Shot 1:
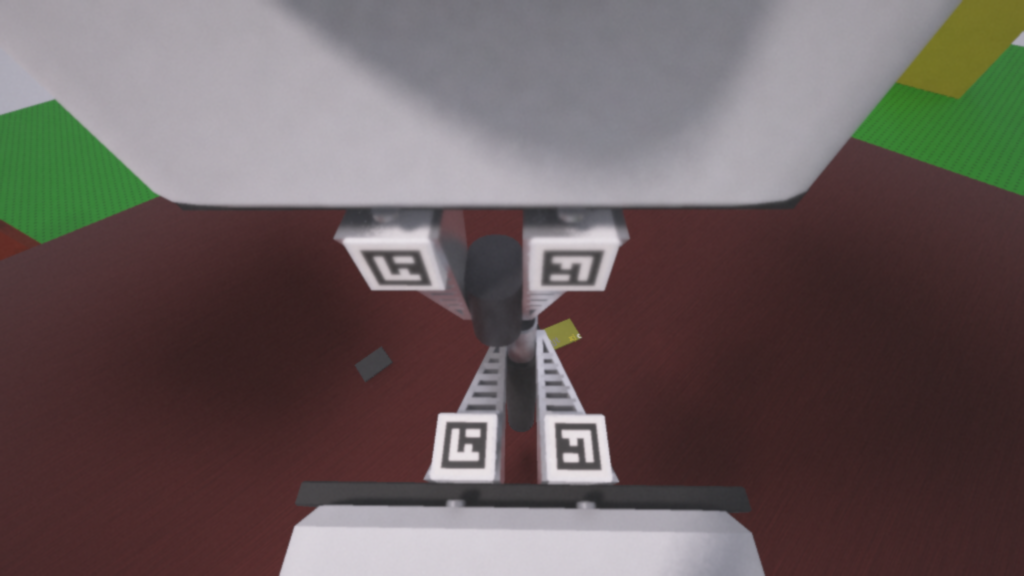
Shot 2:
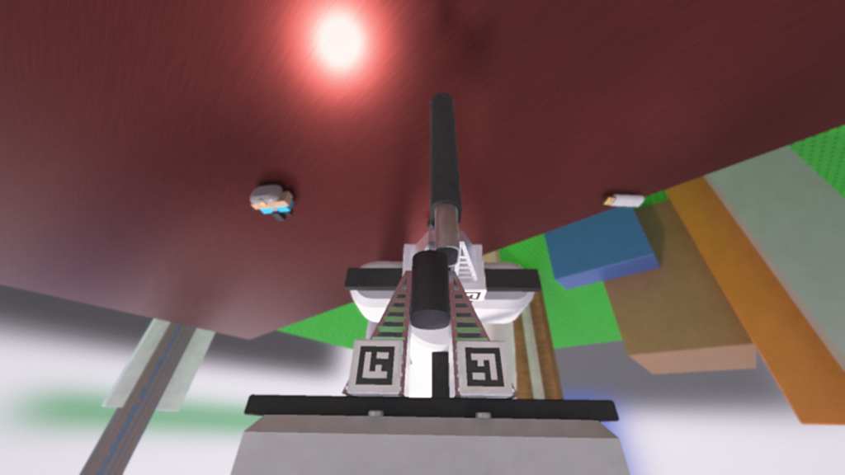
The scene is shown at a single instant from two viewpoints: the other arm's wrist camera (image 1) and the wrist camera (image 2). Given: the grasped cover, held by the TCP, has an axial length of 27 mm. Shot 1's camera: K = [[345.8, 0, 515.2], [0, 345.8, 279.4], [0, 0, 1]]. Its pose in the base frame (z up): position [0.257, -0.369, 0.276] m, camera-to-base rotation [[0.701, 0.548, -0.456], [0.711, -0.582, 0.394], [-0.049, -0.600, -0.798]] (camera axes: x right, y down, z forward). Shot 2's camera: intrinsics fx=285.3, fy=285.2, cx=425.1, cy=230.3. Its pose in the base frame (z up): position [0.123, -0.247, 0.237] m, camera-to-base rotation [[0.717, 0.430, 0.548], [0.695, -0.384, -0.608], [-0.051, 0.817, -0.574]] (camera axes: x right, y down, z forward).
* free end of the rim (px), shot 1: [521, 309]
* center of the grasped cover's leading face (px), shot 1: [498, 315]
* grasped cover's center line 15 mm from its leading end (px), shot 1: [496, 289]
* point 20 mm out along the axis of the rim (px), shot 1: [521, 275]
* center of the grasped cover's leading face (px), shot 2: [430, 263]
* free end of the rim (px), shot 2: [447, 257]
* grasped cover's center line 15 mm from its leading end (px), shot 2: [430, 293]
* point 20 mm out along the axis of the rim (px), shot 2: [448, 298]
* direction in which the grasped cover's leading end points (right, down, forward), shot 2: [0.01, -0.81, 0.59]
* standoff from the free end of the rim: 1.6 mm
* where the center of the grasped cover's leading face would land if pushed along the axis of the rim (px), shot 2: [430, 260]
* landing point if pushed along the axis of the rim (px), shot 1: [498, 317]

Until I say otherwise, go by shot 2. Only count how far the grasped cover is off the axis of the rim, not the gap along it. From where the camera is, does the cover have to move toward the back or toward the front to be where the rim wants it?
front

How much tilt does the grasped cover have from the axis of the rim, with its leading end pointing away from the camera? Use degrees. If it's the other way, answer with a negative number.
+1

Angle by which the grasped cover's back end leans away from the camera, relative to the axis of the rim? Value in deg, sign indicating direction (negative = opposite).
-1

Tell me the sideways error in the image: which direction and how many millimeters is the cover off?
Left, 8.0 mm

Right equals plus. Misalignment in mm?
-8.0 mm
